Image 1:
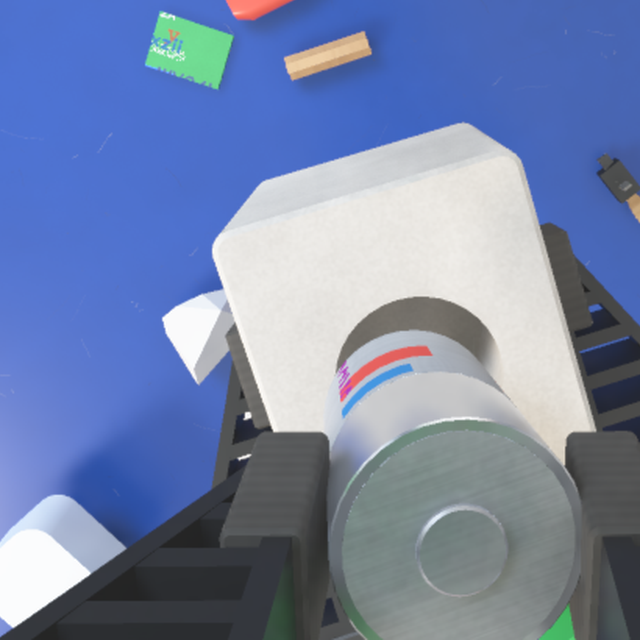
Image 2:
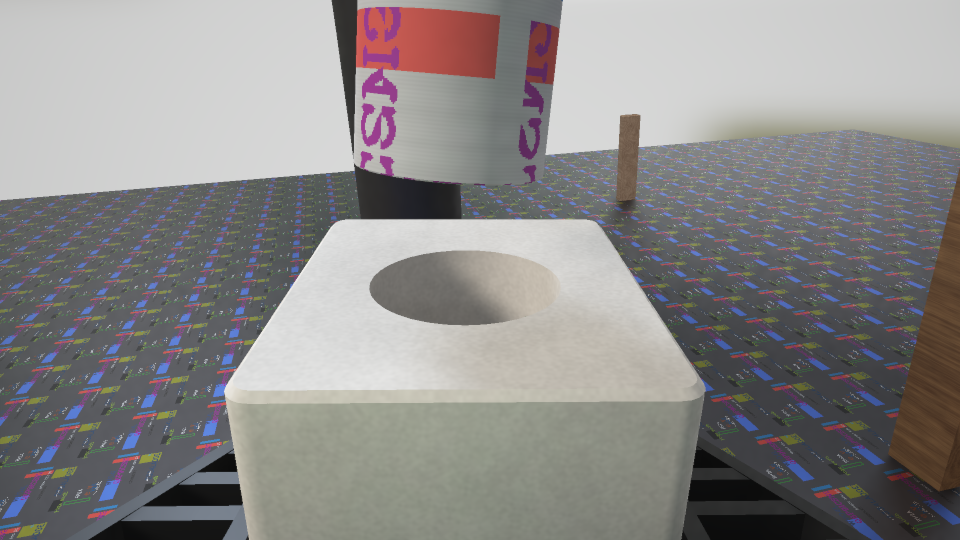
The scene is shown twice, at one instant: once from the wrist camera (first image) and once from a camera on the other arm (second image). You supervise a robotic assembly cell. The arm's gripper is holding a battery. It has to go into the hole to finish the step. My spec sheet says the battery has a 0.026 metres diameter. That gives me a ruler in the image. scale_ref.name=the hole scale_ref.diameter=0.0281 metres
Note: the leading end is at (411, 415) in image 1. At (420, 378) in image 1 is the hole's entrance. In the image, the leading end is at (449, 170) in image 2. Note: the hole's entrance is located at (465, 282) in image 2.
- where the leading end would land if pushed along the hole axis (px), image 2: (450, 281)
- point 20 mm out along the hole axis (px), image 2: (465, 146)
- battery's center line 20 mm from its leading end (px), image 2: (459, 15)
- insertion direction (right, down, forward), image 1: [-0.11, -0.16, 0.98]
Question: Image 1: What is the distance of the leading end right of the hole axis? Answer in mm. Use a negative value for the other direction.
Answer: -2.3
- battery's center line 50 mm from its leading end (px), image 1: (461, 547)
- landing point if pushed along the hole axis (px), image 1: (406, 379)
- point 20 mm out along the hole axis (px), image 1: (427, 422)
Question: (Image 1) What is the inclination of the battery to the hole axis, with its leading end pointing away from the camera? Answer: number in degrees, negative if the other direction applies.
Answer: 5
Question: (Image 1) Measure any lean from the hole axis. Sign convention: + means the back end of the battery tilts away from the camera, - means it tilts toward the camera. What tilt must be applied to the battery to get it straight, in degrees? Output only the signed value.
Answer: +5
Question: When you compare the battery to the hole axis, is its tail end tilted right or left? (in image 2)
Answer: right
